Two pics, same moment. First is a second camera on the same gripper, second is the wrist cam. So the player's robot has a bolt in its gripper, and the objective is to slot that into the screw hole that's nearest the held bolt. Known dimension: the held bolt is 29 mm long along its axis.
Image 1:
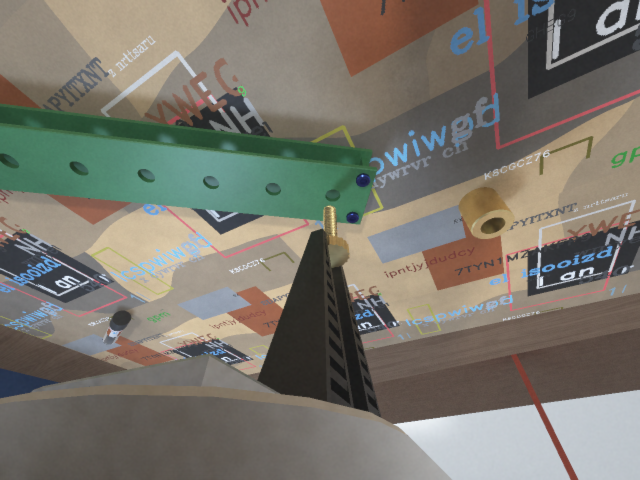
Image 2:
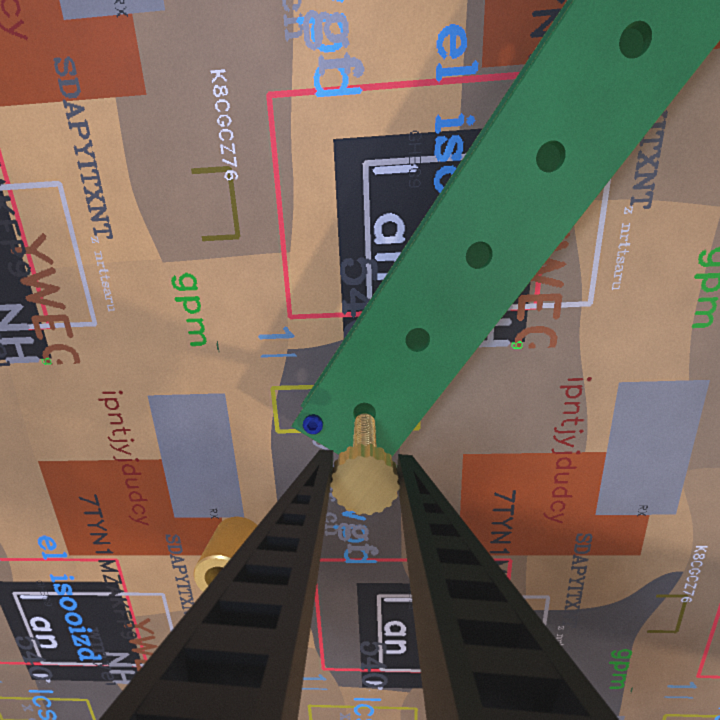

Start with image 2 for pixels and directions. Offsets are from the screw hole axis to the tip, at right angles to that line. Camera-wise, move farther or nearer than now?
Farther
